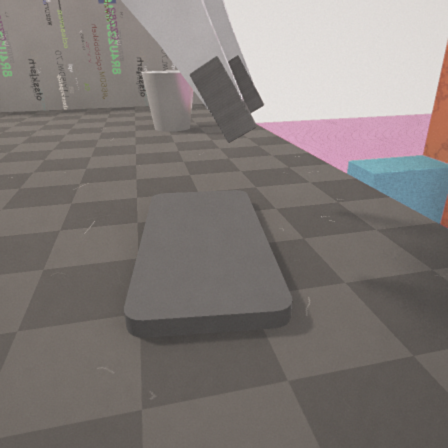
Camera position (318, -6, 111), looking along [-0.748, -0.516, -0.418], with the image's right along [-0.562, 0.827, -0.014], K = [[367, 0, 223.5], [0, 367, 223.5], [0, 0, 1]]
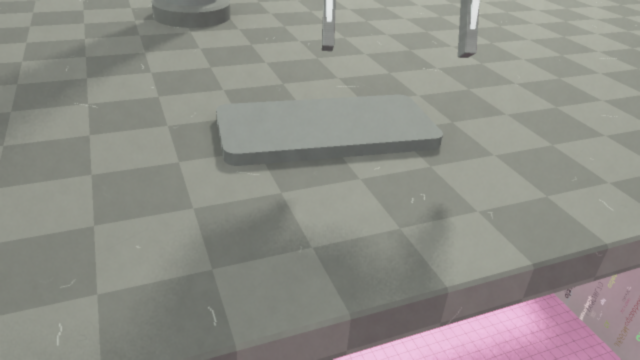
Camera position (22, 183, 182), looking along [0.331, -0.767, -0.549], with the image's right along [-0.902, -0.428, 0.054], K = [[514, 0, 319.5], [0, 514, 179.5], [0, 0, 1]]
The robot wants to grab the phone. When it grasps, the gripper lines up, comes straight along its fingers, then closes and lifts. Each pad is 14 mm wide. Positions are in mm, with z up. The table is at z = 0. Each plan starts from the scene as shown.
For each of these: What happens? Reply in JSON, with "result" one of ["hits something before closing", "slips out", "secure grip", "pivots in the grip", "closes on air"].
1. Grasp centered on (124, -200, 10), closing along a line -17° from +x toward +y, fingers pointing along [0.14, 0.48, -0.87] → {"result": "slips out"}
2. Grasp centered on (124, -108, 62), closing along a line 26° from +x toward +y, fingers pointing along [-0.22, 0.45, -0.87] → {"result": "closes on air"}
